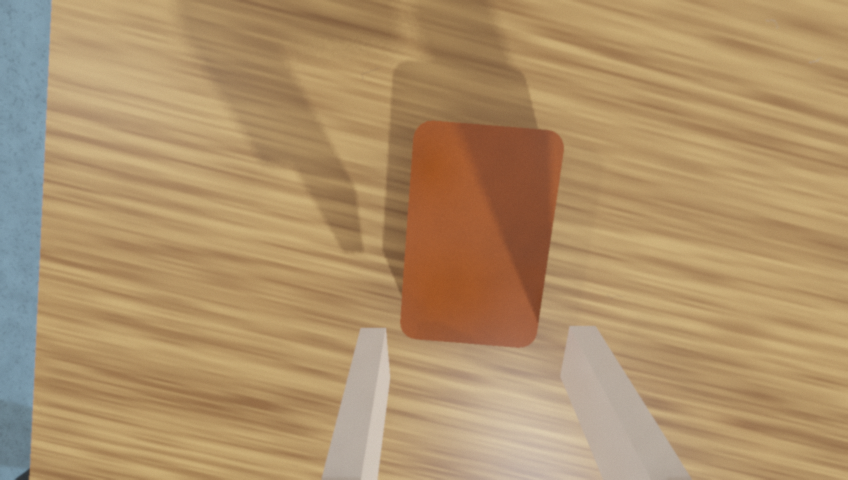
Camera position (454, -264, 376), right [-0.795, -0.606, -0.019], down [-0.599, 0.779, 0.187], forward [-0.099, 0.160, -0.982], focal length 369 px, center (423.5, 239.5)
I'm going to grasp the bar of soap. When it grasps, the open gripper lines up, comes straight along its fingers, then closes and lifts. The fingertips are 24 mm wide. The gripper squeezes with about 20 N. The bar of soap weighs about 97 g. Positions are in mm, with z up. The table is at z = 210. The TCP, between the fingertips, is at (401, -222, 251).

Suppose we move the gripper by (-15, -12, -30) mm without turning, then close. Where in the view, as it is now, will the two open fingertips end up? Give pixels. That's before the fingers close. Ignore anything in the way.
(437, 318) and (582, 317)

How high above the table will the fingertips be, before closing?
11 mm

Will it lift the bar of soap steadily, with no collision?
No
